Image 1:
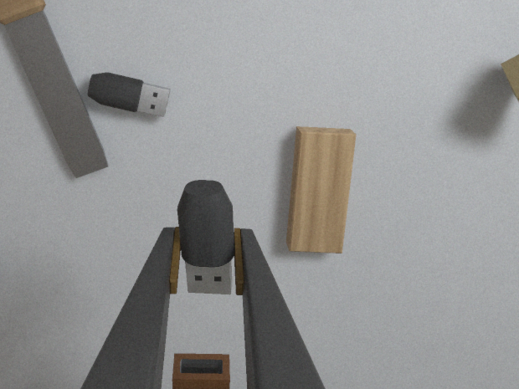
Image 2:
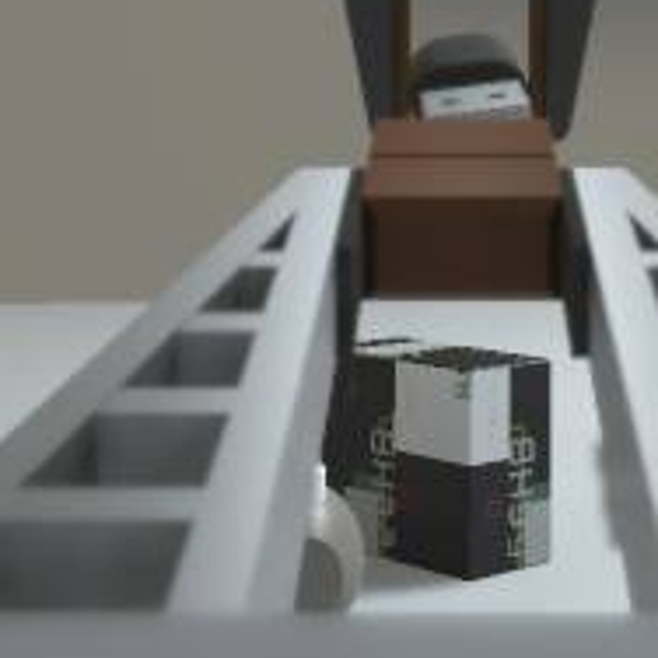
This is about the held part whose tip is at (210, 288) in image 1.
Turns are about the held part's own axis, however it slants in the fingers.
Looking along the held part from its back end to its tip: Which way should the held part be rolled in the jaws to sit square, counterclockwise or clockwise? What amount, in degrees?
6.6° counterclockwise
